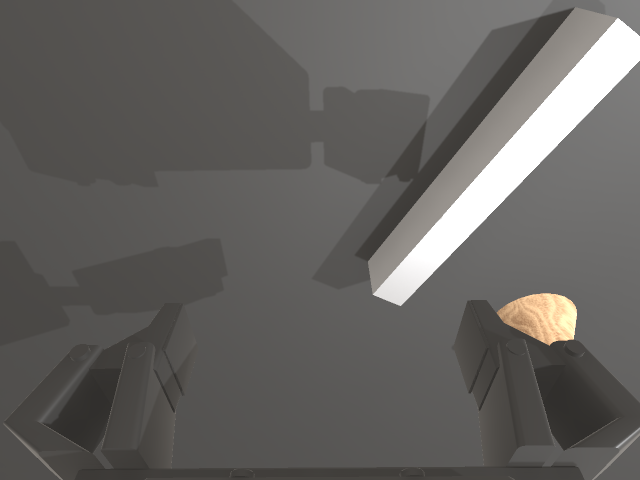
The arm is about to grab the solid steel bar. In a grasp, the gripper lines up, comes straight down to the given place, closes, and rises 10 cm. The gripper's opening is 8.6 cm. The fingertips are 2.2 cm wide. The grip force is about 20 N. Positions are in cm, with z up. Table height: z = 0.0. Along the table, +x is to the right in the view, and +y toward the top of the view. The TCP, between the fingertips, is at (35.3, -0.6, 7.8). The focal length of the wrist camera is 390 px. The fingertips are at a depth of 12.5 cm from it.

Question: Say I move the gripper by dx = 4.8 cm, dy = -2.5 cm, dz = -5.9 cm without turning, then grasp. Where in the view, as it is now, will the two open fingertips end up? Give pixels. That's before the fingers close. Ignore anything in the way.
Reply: (334, 266) and (514, 264)

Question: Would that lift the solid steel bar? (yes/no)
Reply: yes

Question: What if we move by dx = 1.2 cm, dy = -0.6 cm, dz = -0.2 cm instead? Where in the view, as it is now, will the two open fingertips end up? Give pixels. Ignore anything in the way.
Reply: (234, 334) and (490, 331)

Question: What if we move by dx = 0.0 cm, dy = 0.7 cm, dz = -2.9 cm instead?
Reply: (208, 253) and (441, 250)

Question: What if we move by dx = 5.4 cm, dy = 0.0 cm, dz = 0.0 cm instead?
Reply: (359, 327) and (629, 324)

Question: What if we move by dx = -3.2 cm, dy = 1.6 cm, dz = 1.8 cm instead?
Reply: (37, 340) and (366, 337)

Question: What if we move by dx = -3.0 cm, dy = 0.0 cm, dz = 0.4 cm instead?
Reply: (91, 337) and (365, 334)

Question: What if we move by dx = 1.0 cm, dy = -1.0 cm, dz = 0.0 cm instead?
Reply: (226, 347) and (482, 345)

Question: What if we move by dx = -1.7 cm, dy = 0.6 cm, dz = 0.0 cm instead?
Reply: (133, 314) and (409, 311)
